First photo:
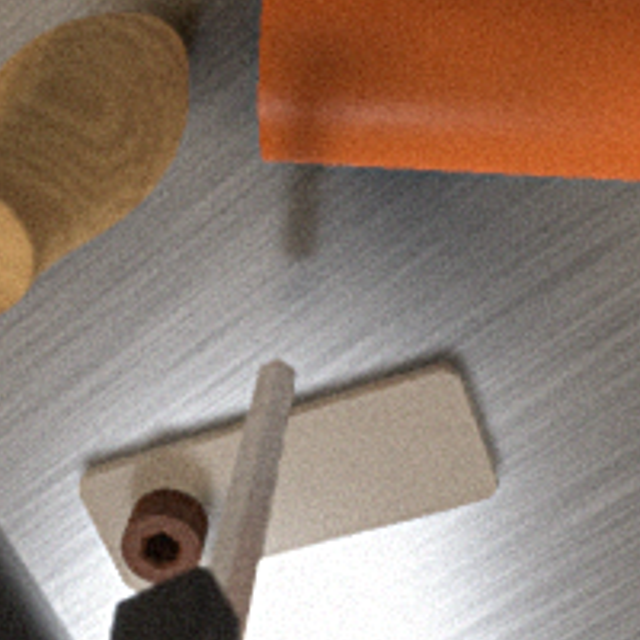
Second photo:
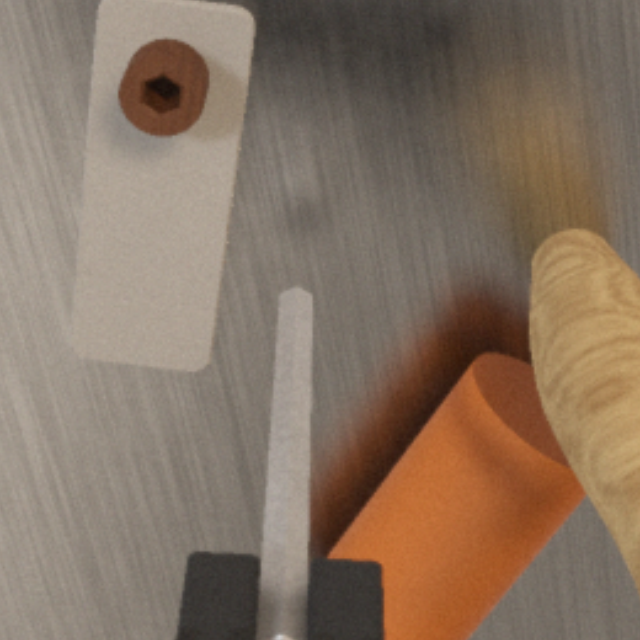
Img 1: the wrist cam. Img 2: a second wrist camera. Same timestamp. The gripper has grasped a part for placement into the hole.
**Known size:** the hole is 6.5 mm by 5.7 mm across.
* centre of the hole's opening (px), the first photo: (161, 550)
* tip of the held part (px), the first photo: (277, 375)
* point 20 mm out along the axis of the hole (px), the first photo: (137, 625)
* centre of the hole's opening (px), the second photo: (161, 96)
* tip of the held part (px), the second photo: (295, 301)
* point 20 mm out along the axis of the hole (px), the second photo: (144, 146)
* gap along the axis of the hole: 4 mm
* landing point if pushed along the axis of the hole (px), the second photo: (296, 289)
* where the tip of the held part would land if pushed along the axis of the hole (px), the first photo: (279, 363)
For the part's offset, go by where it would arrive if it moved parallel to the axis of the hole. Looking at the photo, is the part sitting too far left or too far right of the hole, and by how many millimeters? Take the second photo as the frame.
Too far right, 26 mm
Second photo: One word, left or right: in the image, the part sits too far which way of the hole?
right
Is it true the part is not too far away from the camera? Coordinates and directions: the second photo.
No
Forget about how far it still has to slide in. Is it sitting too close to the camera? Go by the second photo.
No
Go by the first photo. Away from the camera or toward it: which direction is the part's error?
Toward the camera.
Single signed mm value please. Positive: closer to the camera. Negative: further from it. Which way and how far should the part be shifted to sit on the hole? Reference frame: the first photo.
-38
